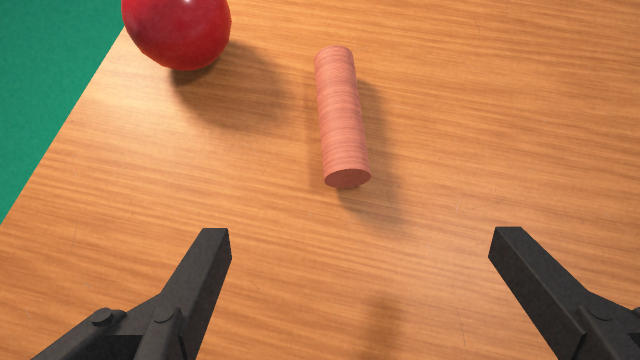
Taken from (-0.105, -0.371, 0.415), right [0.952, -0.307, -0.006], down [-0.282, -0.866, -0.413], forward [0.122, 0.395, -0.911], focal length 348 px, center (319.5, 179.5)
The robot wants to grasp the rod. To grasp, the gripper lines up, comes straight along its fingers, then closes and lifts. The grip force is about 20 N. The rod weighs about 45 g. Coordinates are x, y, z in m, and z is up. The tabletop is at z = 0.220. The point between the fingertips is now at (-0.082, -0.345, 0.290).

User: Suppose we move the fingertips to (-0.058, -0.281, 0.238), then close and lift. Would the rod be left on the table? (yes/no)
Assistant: no
